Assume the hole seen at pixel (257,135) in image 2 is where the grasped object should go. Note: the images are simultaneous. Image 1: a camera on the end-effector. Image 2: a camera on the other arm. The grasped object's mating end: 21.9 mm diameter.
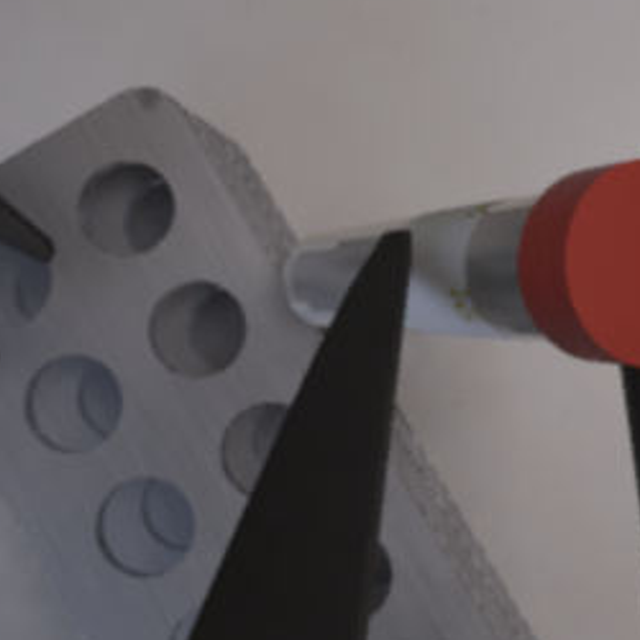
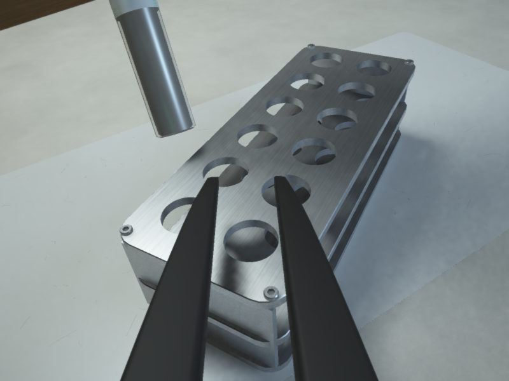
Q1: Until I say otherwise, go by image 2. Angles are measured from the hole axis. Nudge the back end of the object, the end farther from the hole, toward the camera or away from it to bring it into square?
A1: Toward the camera

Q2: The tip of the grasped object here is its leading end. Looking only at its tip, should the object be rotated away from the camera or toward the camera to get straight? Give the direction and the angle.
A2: Away from the camera, 28.1°

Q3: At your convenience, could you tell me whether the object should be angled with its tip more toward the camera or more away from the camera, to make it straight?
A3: Away

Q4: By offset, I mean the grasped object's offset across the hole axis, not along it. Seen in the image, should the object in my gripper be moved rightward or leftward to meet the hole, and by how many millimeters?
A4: Rightward, 42.7 mm

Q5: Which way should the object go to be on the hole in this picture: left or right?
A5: right

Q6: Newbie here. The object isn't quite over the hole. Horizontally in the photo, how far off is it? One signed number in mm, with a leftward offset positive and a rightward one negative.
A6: +42.7 mm

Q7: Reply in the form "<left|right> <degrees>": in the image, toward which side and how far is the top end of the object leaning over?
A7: left 8.6
